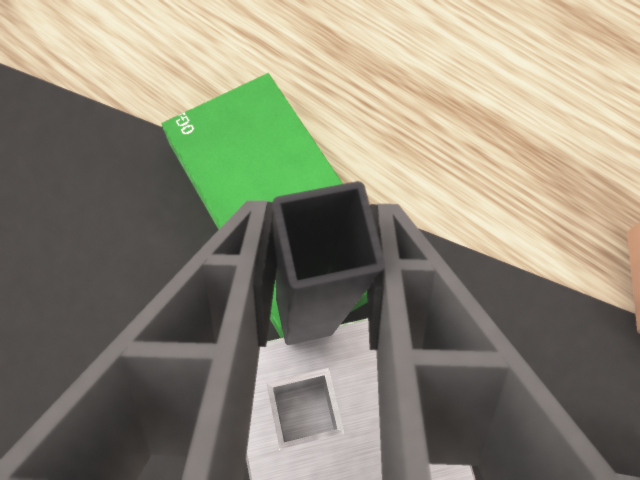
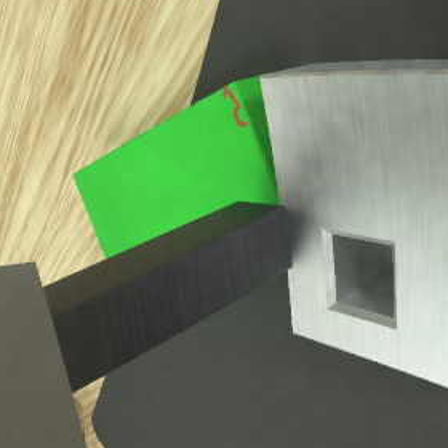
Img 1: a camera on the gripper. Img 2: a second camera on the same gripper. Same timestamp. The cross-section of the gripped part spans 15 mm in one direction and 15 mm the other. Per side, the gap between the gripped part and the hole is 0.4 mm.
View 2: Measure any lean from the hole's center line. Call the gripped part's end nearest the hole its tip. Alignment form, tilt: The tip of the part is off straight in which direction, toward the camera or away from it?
The tip is off straight by 6° away from the camera.
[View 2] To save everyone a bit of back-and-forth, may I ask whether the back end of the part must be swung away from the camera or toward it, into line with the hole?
Away
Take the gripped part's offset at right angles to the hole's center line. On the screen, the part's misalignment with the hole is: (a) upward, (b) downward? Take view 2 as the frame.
(a) upward
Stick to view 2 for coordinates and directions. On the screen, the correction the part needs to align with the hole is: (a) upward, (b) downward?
(b) downward
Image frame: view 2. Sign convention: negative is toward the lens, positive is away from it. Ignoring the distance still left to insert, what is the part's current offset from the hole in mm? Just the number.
19.8
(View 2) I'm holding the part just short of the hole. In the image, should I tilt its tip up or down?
Down
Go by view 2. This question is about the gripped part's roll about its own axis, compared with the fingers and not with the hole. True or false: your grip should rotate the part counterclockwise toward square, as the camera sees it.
False
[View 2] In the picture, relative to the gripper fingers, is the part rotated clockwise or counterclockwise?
It's rotated counterclockwise.
